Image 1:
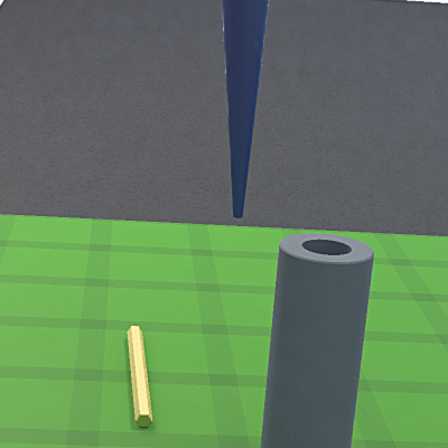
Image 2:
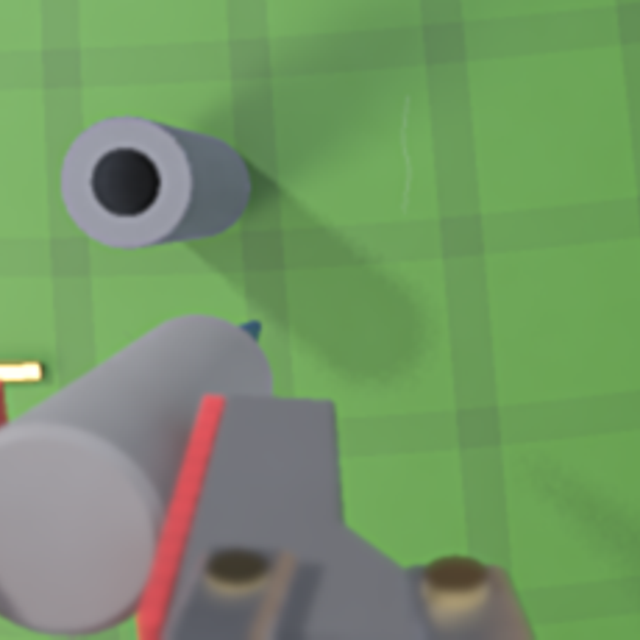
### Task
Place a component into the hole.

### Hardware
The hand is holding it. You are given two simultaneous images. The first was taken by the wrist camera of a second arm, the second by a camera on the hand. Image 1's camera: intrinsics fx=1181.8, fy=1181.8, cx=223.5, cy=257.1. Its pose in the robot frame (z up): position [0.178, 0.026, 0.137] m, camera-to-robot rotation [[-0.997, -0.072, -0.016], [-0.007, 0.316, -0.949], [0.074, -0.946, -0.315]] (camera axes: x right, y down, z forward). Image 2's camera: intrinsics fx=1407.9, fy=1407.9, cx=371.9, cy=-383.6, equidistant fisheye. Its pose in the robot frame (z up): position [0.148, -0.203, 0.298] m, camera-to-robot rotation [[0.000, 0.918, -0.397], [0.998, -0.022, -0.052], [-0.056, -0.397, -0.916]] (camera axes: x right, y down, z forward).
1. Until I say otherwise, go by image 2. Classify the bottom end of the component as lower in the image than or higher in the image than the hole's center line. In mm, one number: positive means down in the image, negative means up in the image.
+24
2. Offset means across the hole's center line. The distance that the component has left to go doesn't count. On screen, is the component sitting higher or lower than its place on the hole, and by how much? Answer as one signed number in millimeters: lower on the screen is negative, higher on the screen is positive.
-24 mm
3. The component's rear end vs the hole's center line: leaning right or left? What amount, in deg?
Right, 1°
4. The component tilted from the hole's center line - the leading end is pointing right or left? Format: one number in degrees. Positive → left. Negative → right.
+1
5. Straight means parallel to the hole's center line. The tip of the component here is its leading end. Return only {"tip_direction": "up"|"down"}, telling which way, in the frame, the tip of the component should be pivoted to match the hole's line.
{"tip_direction": "down"}
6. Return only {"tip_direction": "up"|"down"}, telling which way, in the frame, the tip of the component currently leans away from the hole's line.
{"tip_direction": "up"}
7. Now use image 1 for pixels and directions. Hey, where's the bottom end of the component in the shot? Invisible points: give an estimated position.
(237, 216)
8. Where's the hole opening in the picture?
(326, 247)
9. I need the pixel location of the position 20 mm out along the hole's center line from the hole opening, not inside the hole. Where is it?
(334, 171)
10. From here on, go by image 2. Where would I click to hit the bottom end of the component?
(255, 326)
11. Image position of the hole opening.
(125, 182)
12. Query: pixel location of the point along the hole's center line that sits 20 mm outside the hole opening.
(98, 180)
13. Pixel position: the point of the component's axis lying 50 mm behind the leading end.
(207, 376)
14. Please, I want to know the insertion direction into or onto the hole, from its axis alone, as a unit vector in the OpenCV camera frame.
[0.06, 0.40, 0.92]
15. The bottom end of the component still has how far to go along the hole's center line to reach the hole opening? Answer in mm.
14 mm
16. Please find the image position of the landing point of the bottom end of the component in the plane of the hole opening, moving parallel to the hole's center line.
(265, 319)
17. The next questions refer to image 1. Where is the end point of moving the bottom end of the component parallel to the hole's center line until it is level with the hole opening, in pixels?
(233, 273)
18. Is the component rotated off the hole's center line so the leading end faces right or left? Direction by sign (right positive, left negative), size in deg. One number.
+3
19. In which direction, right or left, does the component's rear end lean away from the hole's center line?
Left
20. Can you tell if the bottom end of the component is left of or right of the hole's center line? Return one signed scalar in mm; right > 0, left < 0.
-22
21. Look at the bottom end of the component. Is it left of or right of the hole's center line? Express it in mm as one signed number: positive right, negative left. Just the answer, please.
-22
